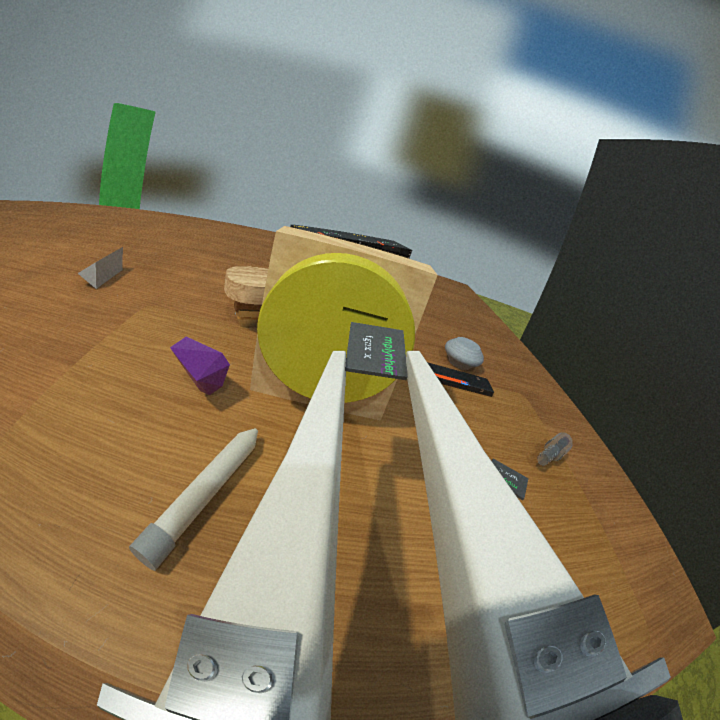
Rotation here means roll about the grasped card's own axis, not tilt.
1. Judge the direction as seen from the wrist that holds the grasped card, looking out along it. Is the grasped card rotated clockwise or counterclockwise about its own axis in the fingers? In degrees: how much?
9 deg clockwise
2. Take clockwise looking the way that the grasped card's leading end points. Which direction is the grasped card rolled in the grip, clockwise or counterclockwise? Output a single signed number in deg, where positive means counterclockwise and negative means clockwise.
-9
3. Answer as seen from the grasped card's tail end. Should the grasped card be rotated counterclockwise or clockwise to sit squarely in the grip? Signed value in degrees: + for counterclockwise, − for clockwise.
9
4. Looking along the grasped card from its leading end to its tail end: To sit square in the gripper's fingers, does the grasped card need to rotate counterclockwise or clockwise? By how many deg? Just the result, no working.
9 deg clockwise
